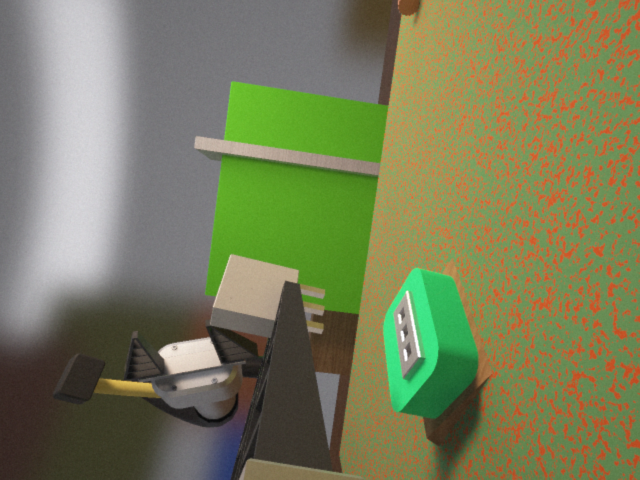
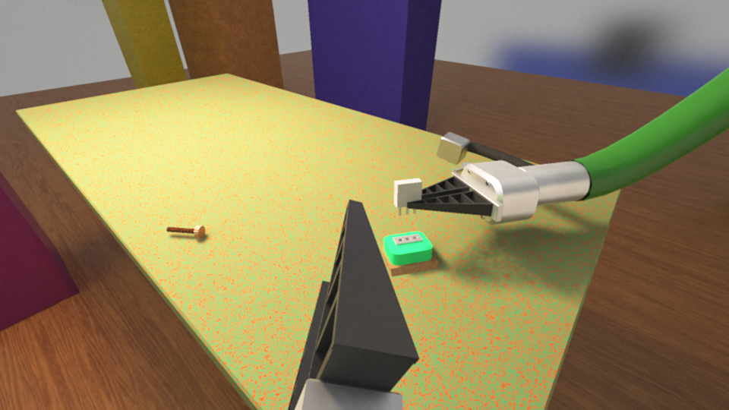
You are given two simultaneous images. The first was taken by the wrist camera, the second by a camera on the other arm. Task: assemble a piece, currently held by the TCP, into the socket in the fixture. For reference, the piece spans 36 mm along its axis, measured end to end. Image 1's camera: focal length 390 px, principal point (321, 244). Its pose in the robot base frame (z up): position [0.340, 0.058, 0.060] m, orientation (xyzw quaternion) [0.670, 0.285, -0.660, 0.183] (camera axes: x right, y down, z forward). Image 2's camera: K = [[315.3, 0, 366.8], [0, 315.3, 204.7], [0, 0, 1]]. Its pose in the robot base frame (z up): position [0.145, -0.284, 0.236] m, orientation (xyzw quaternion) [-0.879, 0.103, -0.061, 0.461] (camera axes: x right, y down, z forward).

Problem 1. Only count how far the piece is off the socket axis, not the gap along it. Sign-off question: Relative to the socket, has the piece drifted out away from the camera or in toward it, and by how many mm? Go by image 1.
Out away from the camera, 2.0 mm
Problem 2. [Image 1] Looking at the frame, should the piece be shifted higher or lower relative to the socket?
Lower
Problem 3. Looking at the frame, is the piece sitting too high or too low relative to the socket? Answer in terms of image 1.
Too high
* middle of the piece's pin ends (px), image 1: (323, 310)
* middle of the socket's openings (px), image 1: (404, 332)
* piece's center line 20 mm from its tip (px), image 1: (267, 298)
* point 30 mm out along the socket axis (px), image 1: (323, 314)
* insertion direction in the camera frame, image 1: [0.96, 0.24, 0.15]
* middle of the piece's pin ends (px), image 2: (407, 214)
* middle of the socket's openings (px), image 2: (407, 238)
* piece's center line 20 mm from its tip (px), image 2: (407, 196)
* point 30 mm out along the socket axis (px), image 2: (408, 213)
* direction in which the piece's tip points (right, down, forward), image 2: [0.02, 0.89, 0.45]
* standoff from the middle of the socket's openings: 30.0 mm
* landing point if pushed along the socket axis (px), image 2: (406, 239)
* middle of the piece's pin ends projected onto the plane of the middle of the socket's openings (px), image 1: (402, 328)
